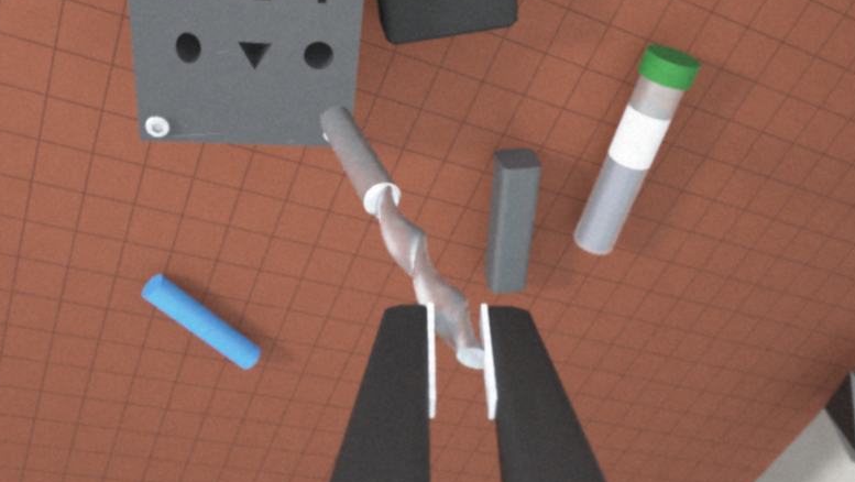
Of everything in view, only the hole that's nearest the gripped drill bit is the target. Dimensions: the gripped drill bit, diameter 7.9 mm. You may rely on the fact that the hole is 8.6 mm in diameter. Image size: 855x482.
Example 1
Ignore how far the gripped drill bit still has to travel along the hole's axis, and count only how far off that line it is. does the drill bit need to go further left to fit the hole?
yes

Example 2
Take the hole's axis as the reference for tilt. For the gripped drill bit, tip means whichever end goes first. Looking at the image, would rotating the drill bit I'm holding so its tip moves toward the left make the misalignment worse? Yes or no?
Yes

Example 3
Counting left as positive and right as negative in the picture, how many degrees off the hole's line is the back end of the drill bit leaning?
-10°

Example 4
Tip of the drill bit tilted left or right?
Left

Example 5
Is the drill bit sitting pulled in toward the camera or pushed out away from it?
Pulled in toward the camera, 0.9 mm.
